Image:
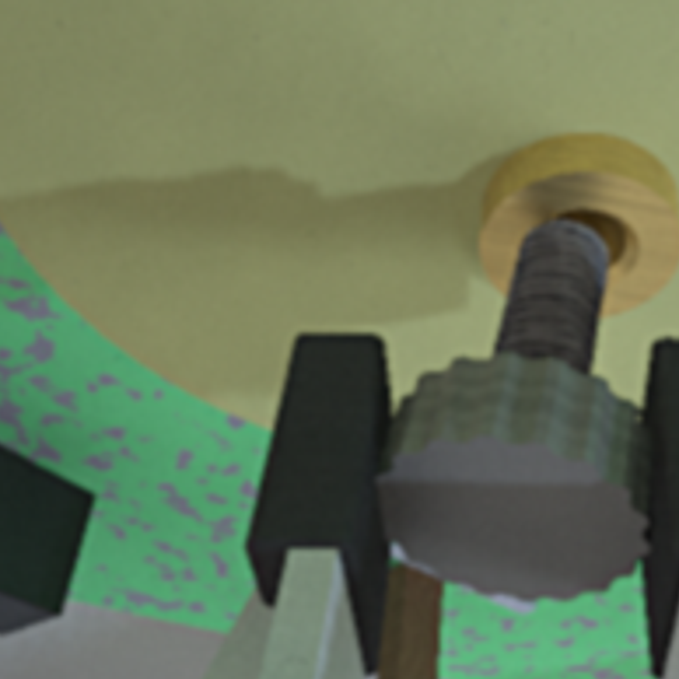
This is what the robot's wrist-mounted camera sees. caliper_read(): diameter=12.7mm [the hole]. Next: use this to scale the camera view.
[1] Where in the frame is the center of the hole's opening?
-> (581, 252)
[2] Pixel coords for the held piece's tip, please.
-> (563, 255)
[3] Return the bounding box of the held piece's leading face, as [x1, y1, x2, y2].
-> [519, 219, 608, 290]
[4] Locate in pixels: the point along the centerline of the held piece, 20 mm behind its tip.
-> (541, 367)
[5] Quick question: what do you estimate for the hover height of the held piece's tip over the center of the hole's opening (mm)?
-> 5.6
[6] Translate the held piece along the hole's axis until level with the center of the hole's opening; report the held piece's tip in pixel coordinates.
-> (563, 225)
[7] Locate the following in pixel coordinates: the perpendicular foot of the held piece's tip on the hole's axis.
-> (582, 283)
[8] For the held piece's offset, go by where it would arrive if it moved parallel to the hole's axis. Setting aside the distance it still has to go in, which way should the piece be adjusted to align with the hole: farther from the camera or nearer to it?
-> Farther
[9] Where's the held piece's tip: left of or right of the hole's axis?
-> Left
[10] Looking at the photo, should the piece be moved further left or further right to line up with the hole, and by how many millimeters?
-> Further right, 2.3 mm
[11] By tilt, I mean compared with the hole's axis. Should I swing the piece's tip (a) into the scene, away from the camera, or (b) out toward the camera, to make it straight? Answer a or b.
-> b
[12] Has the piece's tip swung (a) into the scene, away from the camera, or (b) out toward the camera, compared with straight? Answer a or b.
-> a
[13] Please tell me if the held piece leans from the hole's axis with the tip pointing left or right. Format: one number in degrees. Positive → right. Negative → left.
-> 8
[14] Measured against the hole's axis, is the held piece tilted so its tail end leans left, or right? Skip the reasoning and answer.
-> Left
